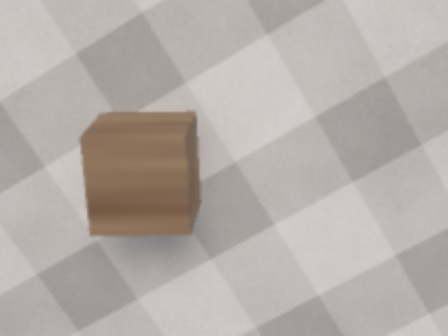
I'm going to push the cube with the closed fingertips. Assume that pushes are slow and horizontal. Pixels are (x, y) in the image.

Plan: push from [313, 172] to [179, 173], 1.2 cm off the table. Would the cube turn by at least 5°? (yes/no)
no
